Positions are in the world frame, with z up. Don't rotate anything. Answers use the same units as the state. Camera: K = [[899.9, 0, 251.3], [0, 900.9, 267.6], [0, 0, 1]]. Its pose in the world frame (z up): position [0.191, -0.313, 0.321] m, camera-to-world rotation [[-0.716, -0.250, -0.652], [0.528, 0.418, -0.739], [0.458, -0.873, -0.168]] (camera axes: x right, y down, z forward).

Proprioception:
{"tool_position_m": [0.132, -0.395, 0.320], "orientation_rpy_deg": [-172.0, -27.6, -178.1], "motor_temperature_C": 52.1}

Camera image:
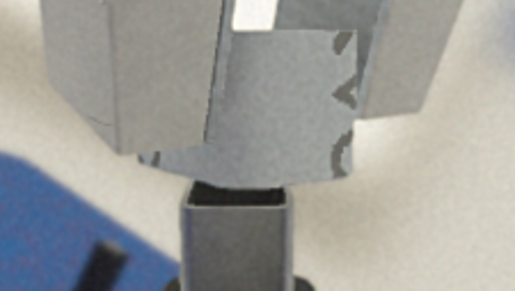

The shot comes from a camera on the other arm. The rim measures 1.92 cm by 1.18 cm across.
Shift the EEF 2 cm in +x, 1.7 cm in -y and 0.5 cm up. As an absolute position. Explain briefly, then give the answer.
Now at [0.132, -0.395, 0.320]
Move by [0.020, -0.017, 0.005]
x: 0.132 + 0.020 = 0.152
y: -0.395 - 0.017 = -0.412
z: 0.320 + 0.005 = 0.325
Final answer: [0.152, -0.412, 0.325]
